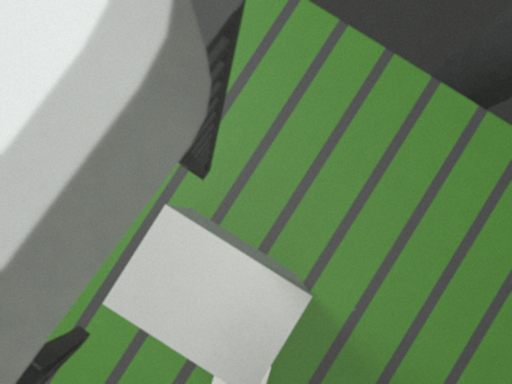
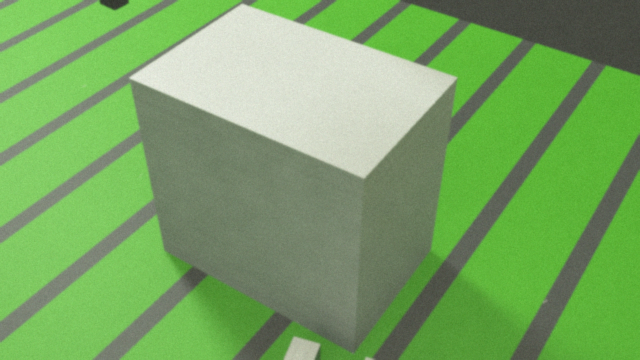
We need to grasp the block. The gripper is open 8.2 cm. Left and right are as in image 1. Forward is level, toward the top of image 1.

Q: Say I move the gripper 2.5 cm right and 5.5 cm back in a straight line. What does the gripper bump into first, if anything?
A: Nothing
